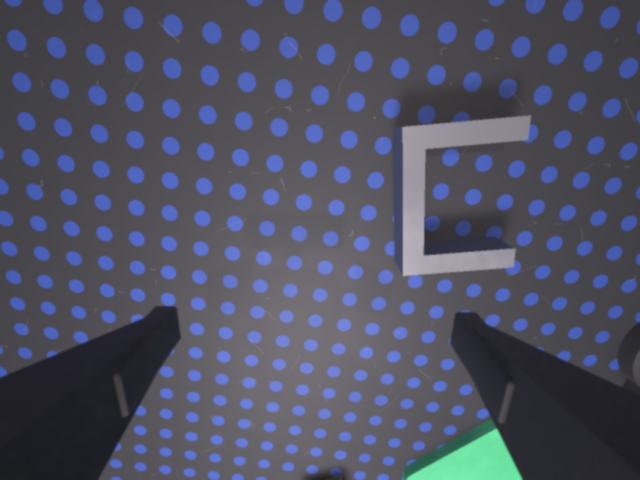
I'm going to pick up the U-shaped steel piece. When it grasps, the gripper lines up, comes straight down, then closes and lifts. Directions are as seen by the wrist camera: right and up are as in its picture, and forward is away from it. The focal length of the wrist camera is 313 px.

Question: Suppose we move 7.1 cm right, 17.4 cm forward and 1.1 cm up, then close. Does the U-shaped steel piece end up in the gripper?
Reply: No
